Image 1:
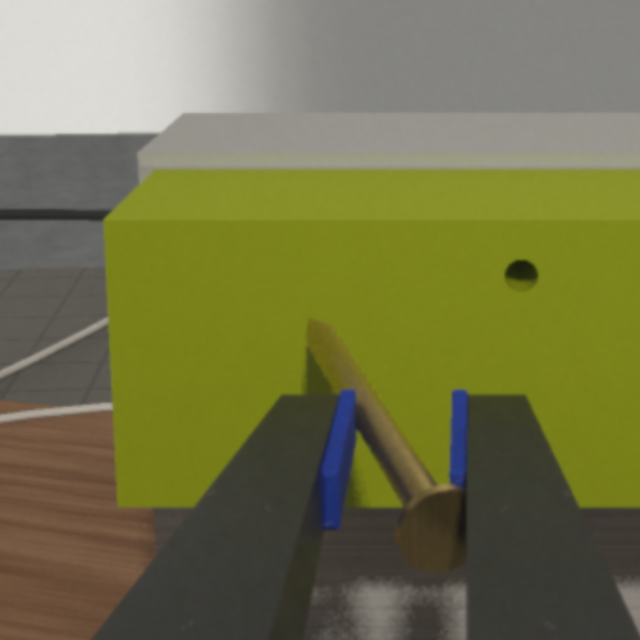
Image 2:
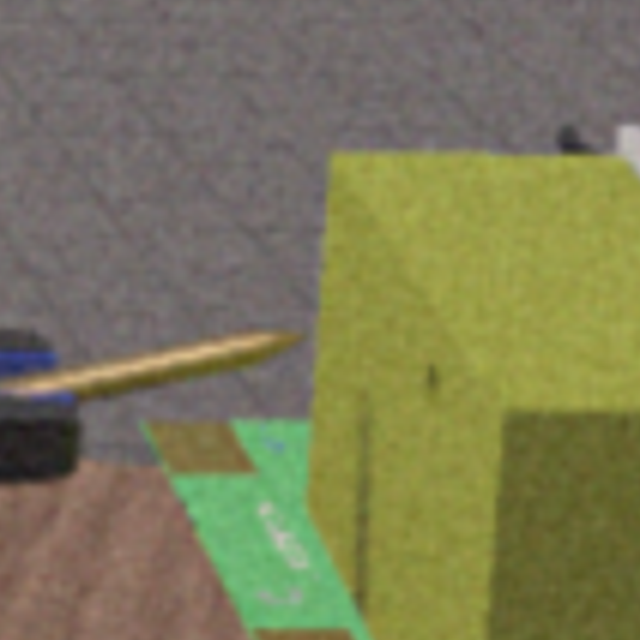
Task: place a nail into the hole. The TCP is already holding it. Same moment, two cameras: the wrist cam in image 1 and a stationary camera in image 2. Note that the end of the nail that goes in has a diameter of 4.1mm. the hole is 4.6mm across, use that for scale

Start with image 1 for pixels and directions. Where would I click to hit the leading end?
(309, 320)

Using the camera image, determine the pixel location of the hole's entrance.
(521, 275)

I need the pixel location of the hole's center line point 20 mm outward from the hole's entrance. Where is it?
(526, 321)

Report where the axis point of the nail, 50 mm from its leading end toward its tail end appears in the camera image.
(428, 508)

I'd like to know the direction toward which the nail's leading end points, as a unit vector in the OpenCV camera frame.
[-0.33, -0.27, 0.90]

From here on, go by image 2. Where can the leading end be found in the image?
(305, 335)

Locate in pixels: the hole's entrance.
(431, 386)

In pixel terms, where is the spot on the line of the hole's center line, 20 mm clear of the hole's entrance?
(226, 386)

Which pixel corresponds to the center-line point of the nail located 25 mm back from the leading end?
(86, 382)

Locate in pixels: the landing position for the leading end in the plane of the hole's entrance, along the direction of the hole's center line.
(373, 335)

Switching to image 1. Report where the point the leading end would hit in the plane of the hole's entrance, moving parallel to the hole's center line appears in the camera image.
(315, 304)

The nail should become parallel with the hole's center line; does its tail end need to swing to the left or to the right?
left

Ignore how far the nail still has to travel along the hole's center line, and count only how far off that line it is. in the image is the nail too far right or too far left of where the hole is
too far left

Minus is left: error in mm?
-27.0 mm

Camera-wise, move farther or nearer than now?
Nearer

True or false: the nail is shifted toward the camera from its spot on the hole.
False

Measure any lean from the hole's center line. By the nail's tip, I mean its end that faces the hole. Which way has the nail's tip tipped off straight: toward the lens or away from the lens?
Toward the lens, by 3°.

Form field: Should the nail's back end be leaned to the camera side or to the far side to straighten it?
The back end should be leaned 3° to the camera side.

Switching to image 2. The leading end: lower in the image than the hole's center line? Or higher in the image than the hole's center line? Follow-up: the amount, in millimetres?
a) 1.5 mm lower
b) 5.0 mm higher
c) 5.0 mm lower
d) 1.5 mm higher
b

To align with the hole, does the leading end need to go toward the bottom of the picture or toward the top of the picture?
down

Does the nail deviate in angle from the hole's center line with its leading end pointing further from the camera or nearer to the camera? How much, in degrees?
further, 17°
